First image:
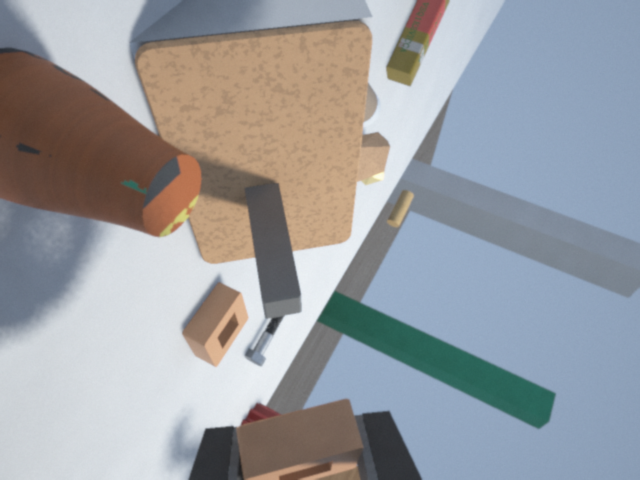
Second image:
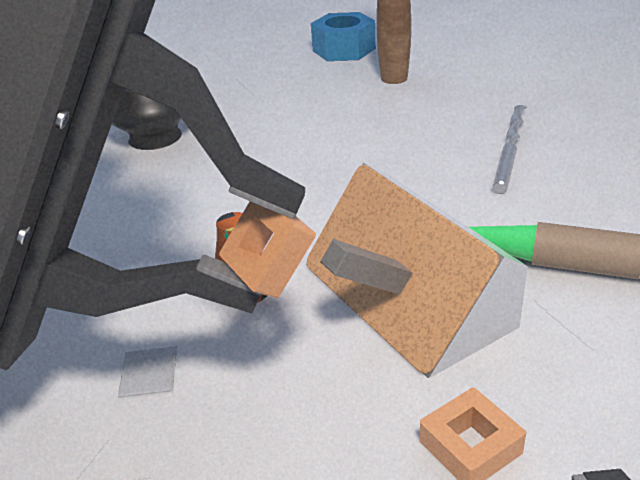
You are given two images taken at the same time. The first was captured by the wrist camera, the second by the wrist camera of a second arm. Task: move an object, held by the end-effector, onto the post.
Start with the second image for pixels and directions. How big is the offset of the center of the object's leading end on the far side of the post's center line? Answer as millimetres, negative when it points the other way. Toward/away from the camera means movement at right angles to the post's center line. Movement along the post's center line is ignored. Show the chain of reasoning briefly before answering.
The second image: leading end at (278, 248), post at (332, 256)
The first image: leading end at (295, 425), post at (283, 308)
Let g be the gap along the axis, d the offset away from the second image's camera, and s the offset downward in the second image
s ≈ 2.8 mm
In the second image it looks 16.8 mm out along the axis: 0.71 g + 0.7 d - 0.01 s = 16.8
In the first image it looks 25.4 mm out along the axis: 0.89 g - 0.43 d + 0.12 s = 25.4
Solving: g = 26.7 mm, d = -3.0 mm
Answer: -3.0
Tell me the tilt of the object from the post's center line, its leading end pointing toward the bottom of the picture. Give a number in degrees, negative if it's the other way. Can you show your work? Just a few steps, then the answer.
Leading end at (278, 248)
10 mm back along its center line: (254, 240)
If it were straight, that would be at (253, 241)
The difference has a component of 1.5 px toward the top of the picture
At about 3.36 px/mm, that's 1.5 / 3.36 = 0.4 mm
Its back end leans asin(0.4 / 10) = 2° that way, so its leading end points toward the bottom of the picture
Answer: +2
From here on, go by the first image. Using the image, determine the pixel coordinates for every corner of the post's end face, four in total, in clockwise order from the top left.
(264, 303), (299, 297), (300, 313), (267, 318)
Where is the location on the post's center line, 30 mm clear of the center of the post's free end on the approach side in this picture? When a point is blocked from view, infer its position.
(305, 436)
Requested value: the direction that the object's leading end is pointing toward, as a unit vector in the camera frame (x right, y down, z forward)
[-0.25, -0.81, 0.54]
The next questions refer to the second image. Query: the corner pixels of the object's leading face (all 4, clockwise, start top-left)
(278, 200), (318, 234), (278, 299), (241, 261)
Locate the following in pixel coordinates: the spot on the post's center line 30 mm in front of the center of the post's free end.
(266, 235)
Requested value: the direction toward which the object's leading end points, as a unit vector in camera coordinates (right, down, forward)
[0.66, 0.27, 0.70]
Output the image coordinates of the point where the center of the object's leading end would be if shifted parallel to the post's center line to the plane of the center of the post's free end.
(336, 266)
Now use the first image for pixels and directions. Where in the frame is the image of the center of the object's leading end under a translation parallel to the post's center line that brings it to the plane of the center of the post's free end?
(276, 316)
